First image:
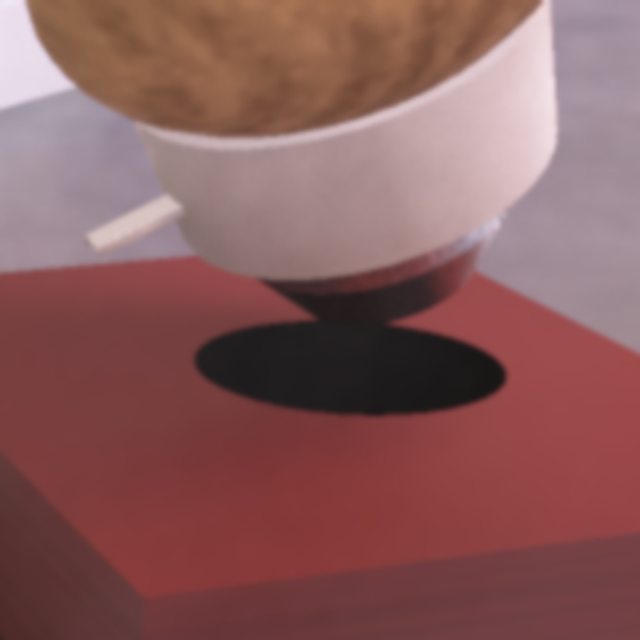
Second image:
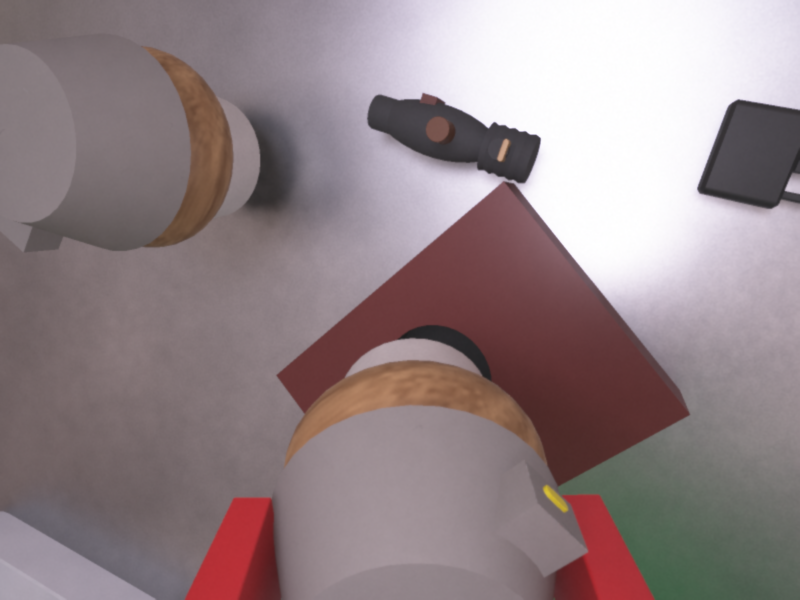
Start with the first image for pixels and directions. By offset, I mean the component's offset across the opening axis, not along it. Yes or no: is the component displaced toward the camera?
No
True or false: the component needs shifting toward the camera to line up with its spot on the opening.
True
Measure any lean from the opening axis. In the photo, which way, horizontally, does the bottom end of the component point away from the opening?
Right
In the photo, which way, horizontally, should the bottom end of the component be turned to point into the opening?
Left
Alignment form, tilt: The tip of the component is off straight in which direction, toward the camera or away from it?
The tip is off straight by 17° away from the camera.
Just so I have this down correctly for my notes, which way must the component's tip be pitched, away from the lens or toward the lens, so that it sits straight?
Toward
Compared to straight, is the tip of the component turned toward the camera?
No
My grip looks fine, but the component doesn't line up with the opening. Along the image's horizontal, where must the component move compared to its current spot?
To the left of it.
